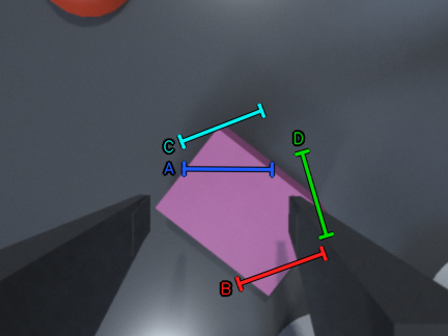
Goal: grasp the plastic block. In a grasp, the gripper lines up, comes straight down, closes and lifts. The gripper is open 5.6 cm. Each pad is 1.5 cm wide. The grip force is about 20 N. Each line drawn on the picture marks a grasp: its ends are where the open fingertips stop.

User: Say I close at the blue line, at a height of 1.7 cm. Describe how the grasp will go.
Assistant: A finger hits the plastic block on the way in.
